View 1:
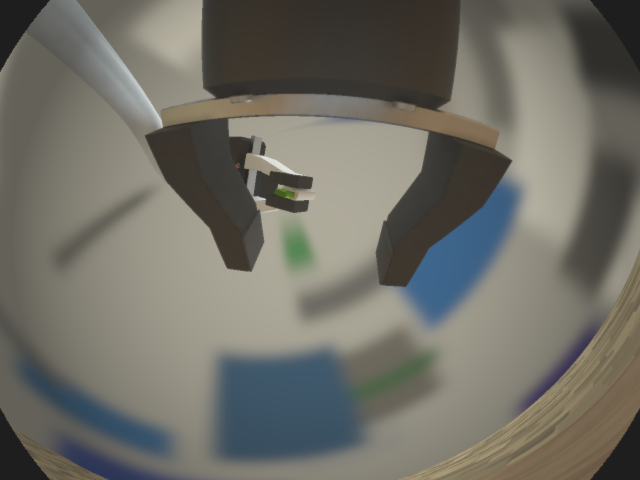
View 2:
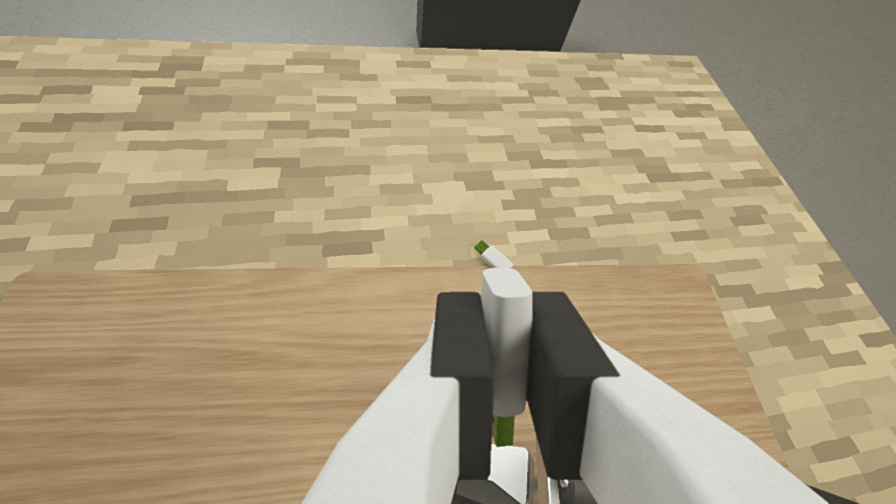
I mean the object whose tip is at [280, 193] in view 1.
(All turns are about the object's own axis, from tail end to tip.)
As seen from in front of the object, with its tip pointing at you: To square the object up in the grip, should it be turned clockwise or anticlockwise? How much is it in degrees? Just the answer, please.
Anticlockwise, 6 deg
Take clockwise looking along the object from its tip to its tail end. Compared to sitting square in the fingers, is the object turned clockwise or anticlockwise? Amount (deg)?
Clockwise, 6 deg
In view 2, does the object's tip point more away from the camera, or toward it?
Away
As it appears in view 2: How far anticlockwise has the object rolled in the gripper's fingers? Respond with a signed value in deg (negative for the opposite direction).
6
